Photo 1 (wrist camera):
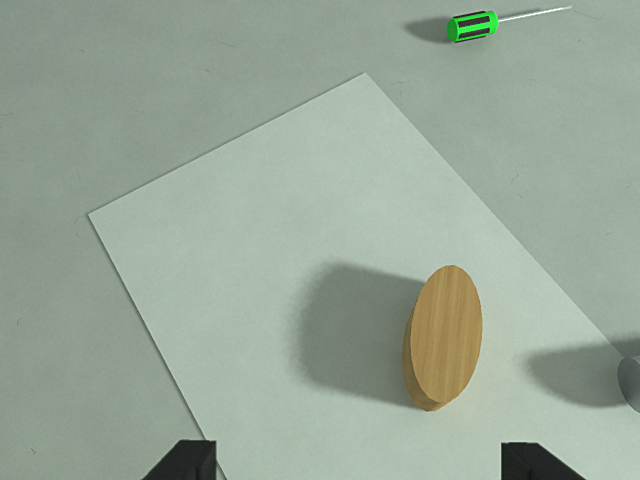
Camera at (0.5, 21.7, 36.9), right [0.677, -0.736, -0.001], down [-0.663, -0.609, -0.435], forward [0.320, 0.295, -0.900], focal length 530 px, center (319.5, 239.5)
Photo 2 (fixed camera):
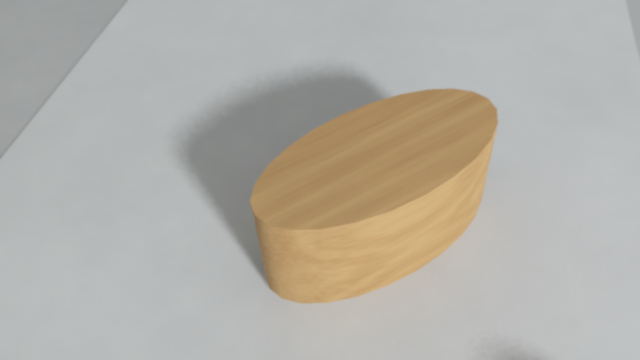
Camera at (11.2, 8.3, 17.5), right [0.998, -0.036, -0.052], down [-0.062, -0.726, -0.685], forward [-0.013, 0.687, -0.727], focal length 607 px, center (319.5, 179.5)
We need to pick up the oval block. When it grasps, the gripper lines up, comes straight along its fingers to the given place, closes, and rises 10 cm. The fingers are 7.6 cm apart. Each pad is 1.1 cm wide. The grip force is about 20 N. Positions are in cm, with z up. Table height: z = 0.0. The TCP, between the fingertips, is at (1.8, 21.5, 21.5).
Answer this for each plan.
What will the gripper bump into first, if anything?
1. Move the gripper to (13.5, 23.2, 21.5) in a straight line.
Nothing
